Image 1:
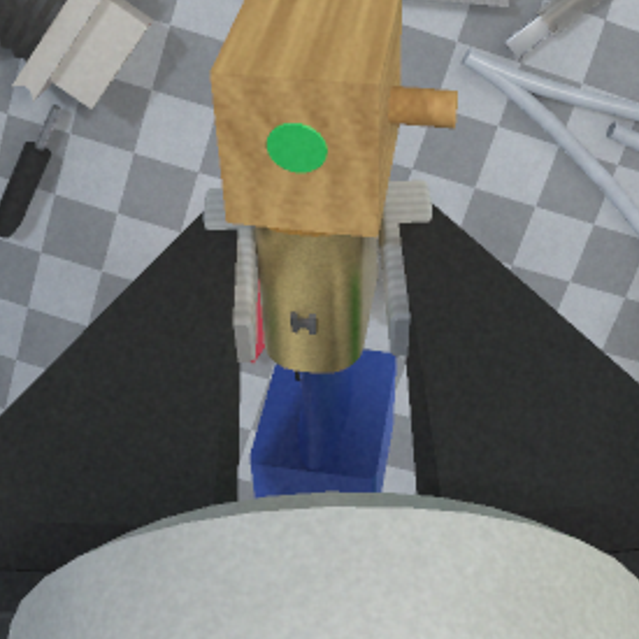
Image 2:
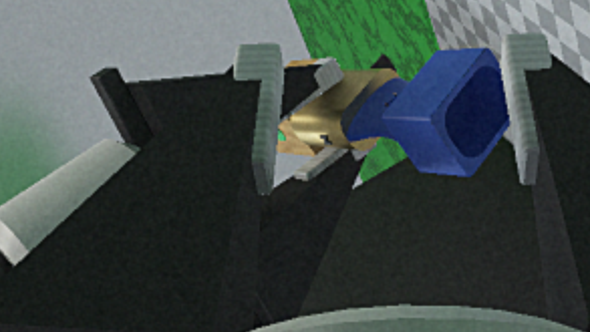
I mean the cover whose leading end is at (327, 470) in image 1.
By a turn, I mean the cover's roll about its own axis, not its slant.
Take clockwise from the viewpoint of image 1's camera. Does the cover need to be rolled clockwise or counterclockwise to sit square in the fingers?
counterclockwise
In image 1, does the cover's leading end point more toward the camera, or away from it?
away
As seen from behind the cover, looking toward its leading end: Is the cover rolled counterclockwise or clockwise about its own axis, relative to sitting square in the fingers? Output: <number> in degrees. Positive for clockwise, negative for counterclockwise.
+11
